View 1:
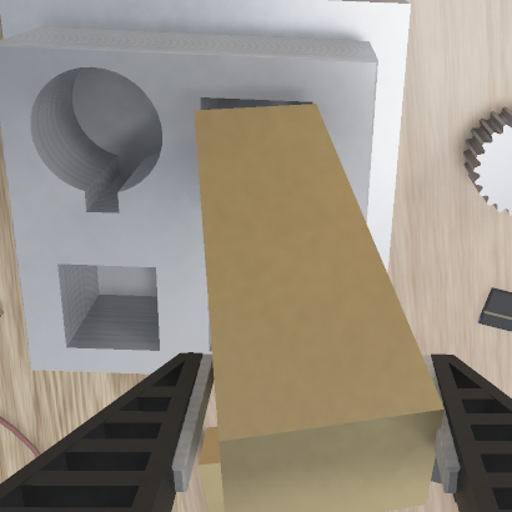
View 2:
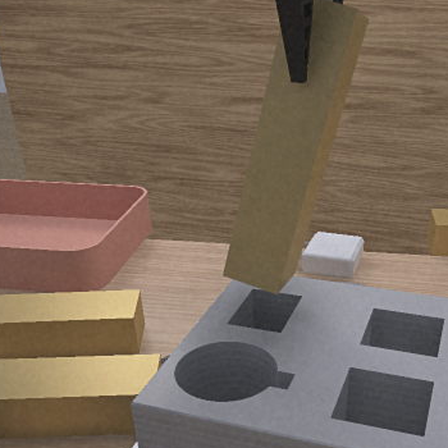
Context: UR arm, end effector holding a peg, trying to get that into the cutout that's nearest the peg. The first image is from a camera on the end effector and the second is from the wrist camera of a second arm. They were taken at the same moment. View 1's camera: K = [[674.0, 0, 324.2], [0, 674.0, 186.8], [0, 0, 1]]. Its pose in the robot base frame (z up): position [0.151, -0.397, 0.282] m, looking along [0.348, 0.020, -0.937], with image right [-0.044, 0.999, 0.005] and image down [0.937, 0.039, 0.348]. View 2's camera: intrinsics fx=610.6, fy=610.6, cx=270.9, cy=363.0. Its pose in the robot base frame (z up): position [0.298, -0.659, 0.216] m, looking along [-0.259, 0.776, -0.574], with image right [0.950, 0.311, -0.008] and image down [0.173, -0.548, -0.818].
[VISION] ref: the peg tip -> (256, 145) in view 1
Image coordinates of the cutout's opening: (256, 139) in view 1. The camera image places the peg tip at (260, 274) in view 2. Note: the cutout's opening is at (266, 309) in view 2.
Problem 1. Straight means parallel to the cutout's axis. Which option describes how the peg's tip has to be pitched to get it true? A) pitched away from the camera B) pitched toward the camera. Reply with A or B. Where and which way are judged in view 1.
A

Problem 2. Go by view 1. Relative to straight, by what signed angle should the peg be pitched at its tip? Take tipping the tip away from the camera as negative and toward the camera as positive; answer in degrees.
-9°

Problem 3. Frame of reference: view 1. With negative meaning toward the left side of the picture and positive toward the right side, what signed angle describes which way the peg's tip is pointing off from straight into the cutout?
-14°

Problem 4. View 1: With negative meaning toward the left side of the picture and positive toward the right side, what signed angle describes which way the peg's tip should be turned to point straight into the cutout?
+14°

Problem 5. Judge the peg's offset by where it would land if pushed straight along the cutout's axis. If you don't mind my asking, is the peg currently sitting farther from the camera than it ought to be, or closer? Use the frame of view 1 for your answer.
closer

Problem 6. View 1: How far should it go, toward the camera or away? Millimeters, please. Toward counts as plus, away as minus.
-3 mm
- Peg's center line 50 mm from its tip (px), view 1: (279, 245)
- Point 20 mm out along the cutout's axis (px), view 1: (250, 157)
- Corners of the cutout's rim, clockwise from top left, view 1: (200, 97), (312, 102), (309, 179), (201, 174)
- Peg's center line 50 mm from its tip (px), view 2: (288, 168)
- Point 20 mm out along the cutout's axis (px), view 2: (265, 272)
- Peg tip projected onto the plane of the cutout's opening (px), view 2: (261, 306)
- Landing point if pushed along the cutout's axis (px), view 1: (261, 130)
